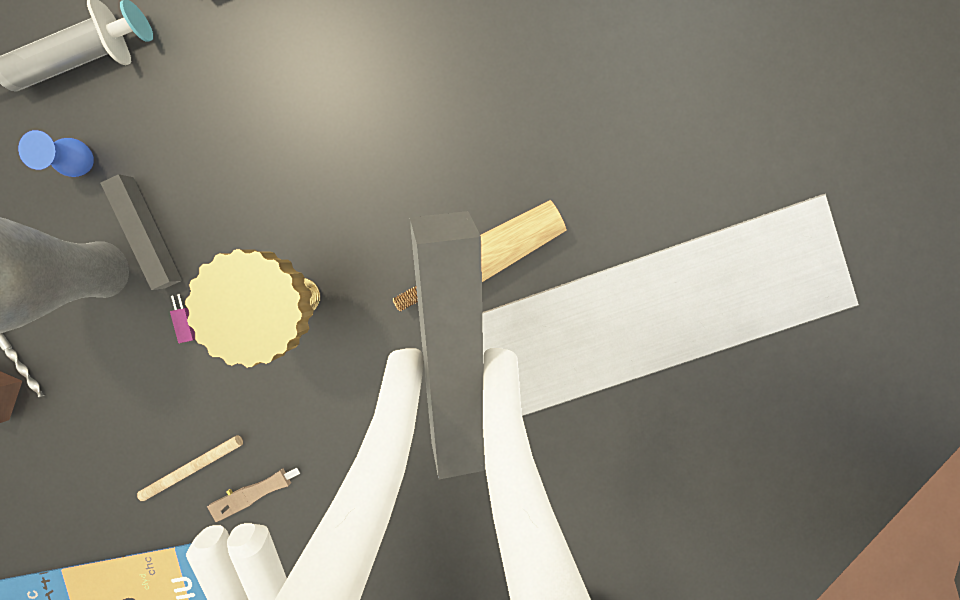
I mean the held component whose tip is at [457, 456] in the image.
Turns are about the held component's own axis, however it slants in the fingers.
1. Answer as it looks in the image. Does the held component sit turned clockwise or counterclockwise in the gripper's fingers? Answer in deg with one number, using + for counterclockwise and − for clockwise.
13
